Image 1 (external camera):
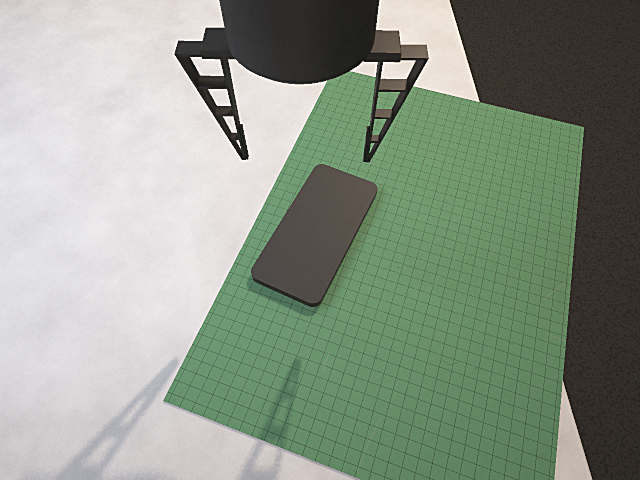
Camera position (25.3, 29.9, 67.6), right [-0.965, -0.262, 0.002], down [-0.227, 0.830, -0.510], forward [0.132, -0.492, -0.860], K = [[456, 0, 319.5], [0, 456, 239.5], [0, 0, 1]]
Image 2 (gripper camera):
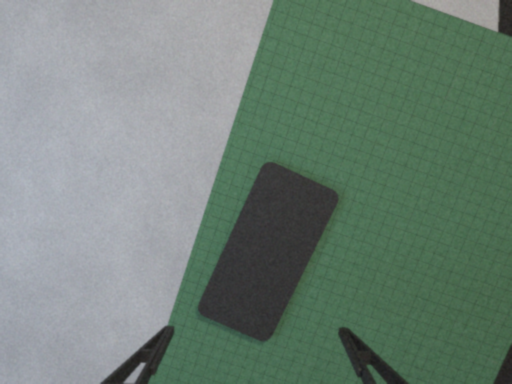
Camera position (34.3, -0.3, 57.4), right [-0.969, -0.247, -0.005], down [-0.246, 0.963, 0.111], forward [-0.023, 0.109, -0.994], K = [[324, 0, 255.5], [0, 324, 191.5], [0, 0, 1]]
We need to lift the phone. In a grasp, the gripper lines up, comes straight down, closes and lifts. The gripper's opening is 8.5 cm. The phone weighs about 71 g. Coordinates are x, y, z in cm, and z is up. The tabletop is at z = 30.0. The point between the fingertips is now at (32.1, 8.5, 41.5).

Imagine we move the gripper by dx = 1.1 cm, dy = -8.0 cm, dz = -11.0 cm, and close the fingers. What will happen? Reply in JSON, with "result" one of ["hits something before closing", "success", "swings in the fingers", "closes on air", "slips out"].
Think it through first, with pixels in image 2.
Open fingertips: (216, 167) and (318, 168)
Their height above the table: 0.5 cm
Way in: clear.
The fingers overlap it by 0.4 cm from their tips.
They meet a corner or a slope.
That's too steep for friction to hold.
Answer: {"result": "slips out"}

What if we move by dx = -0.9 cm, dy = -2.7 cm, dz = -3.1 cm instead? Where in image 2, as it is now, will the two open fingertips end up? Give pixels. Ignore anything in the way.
(212, 264) and (352, 266)

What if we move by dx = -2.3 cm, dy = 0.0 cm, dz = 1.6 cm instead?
(214, 359) and (394, 360)

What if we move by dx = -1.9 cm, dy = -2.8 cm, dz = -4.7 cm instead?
(230, 259) and (360, 260)

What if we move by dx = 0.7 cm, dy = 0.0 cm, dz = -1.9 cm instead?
(170, 308) and (317, 309)

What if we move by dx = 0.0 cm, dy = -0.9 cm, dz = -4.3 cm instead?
(194, 281) and (325, 282)

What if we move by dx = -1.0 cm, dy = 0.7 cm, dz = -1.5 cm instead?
(195, 329) and (344, 330)

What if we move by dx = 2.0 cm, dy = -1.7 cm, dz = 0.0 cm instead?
(144, 290) and (309, 291)
